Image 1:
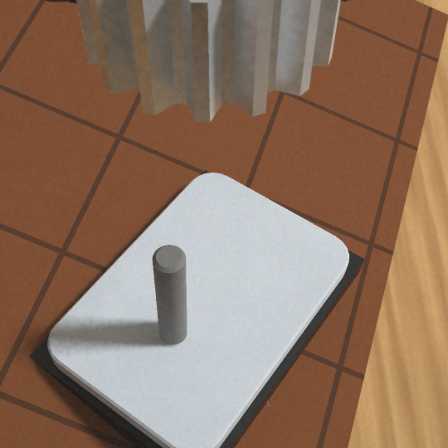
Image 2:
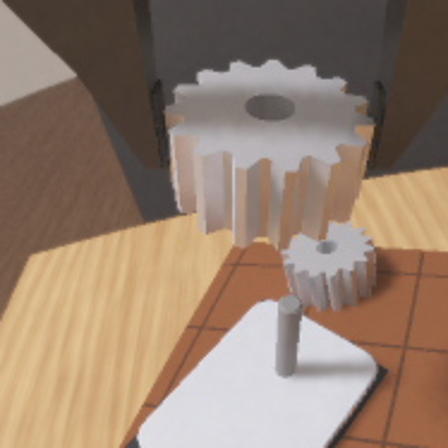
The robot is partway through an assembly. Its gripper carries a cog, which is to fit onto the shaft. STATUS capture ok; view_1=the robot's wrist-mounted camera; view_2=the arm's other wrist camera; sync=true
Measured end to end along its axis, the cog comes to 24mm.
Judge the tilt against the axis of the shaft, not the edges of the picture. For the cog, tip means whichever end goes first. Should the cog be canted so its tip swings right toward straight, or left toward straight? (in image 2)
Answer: Right
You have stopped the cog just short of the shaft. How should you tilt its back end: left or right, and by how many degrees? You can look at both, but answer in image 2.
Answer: Left, 2°
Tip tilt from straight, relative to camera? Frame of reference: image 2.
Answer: 3° away from the camera.
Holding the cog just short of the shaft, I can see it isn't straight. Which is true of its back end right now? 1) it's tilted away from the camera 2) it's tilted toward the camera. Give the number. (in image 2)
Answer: 2
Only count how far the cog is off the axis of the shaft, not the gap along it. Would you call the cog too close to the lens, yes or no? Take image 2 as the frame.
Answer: Yes
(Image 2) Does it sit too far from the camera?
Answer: No.
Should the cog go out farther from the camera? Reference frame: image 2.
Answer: Yes
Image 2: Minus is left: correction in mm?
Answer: 8.9 mm
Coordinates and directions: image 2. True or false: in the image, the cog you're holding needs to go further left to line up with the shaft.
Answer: False
